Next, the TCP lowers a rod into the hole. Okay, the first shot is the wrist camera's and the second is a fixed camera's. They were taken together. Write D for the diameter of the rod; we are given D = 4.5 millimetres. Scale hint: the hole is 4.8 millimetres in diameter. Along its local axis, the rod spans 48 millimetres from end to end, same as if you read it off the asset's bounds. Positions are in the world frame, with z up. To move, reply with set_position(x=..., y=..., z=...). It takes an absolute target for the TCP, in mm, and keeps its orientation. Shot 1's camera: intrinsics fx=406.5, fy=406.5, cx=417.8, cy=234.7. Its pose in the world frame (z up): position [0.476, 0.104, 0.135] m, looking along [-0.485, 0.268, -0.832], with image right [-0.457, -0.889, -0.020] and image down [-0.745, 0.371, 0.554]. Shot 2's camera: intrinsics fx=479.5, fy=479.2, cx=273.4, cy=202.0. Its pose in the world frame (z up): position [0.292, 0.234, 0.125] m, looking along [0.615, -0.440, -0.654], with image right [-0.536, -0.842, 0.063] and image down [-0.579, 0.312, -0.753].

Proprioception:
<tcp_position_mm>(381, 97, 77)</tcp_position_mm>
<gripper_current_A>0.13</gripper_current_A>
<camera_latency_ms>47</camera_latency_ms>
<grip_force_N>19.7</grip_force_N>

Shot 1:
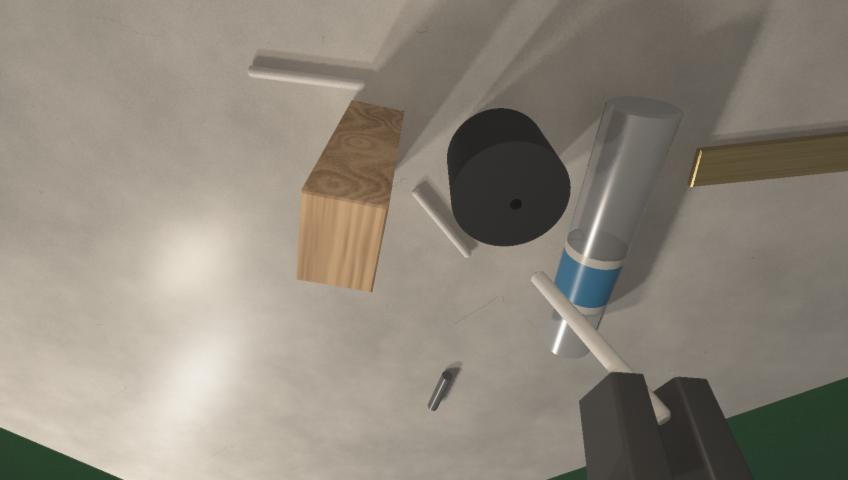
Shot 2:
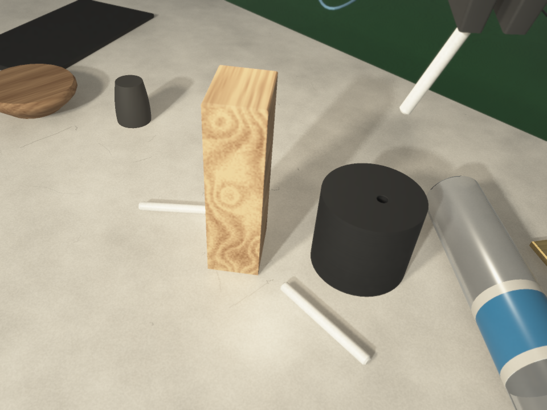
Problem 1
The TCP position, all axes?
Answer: (381, 97, 77)

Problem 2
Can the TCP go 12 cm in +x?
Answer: set_position(x=501, y=97, z=77)
